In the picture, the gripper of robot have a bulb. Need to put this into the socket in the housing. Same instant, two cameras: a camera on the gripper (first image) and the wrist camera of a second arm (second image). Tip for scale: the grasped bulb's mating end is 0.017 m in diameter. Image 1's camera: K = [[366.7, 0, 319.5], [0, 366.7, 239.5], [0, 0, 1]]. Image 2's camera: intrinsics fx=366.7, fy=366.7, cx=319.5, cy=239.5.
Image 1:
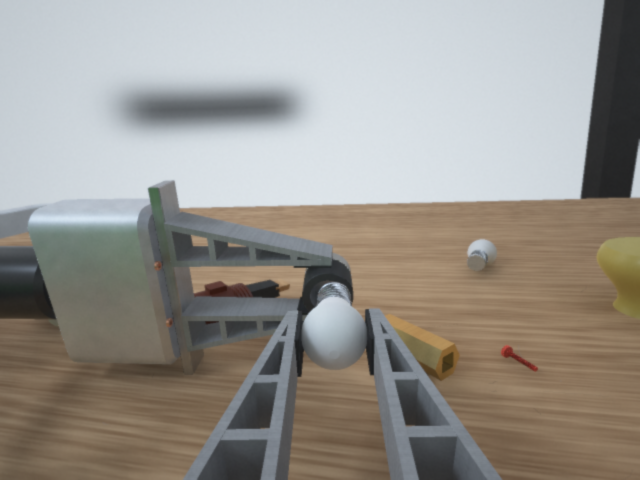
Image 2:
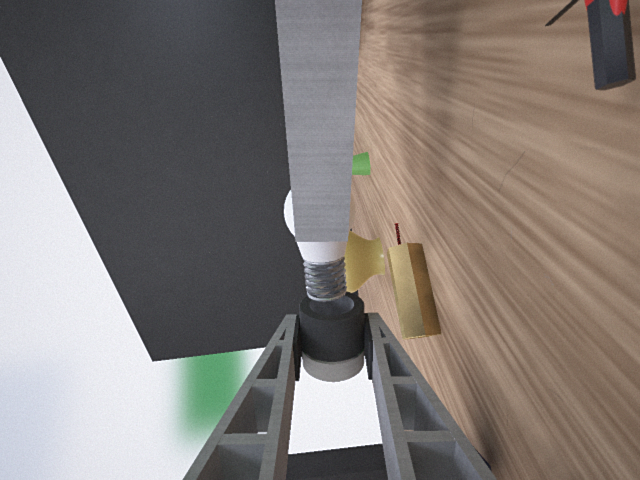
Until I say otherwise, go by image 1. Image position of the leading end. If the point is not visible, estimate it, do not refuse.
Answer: (334, 296)

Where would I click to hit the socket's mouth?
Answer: (327, 296)

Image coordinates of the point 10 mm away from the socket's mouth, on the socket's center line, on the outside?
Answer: (327, 306)

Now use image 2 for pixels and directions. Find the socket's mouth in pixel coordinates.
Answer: (331, 303)

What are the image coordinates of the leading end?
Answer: (326, 292)

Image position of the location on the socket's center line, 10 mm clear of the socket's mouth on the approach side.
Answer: (331, 281)

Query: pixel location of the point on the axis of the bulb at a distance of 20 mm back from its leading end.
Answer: (323, 247)

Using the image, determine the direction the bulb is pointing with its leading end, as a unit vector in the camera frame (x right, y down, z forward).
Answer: [0.08, 0.94, 0.32]

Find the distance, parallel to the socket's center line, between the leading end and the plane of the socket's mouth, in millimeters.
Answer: 3.5 mm

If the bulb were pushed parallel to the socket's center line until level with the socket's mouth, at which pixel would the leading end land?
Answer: (327, 300)

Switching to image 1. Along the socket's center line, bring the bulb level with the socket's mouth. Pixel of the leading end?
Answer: (334, 293)

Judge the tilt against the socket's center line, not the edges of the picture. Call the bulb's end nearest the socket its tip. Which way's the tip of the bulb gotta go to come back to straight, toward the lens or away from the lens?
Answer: Toward

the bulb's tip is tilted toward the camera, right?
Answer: no

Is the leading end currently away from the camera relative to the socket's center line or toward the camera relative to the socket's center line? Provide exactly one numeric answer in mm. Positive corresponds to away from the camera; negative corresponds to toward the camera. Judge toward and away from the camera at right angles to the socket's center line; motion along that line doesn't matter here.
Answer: -1.9

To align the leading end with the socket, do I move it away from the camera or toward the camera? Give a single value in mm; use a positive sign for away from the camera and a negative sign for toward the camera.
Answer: 1.9

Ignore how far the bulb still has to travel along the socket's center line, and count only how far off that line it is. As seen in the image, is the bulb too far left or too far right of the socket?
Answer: Too far right

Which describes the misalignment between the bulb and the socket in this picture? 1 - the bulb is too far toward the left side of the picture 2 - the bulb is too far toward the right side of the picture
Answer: 2

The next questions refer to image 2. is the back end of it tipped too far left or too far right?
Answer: left

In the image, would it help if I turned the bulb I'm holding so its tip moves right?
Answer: No
